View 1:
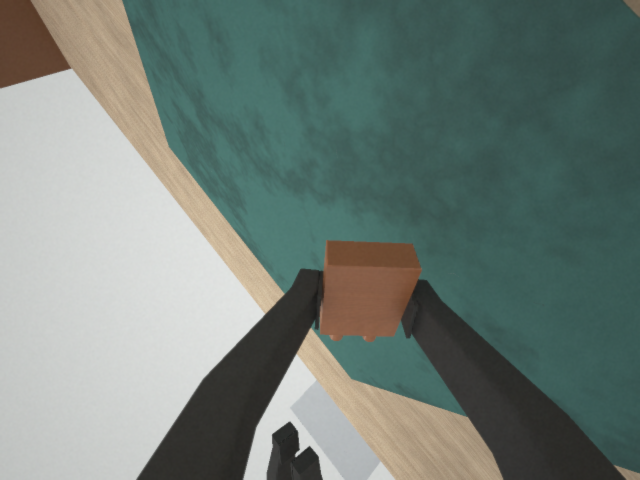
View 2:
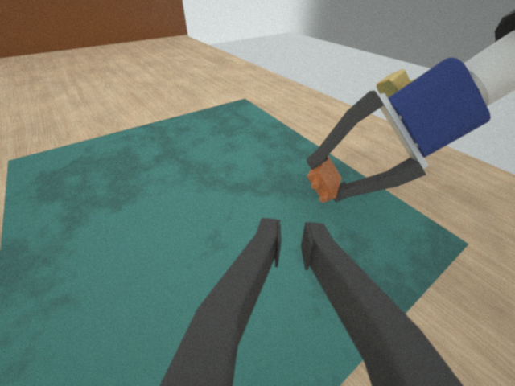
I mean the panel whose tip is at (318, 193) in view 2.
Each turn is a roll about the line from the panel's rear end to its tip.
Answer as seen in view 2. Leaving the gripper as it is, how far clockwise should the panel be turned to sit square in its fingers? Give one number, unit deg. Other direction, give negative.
-4
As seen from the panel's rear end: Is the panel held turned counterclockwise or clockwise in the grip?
Counterclockwise
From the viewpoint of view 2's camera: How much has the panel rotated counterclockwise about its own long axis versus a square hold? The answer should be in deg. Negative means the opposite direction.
-4
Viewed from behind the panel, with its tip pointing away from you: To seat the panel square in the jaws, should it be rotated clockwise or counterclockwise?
Clockwise
